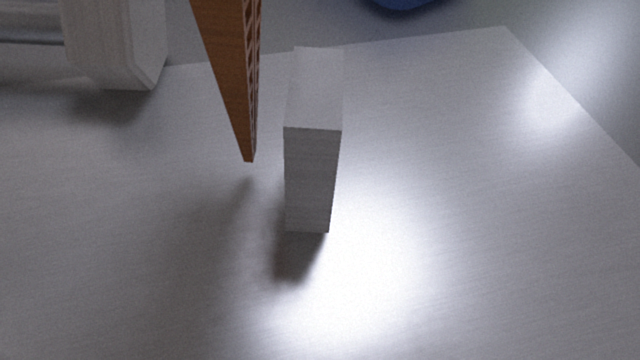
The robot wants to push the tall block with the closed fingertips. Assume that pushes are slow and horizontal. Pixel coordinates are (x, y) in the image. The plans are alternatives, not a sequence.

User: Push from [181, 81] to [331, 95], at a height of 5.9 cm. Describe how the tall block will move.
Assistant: It starts to tip over.

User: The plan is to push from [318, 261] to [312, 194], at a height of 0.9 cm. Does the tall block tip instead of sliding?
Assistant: No

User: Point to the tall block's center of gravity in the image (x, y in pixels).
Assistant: [312, 145]

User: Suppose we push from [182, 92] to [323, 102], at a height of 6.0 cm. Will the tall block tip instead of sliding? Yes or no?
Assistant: Yes
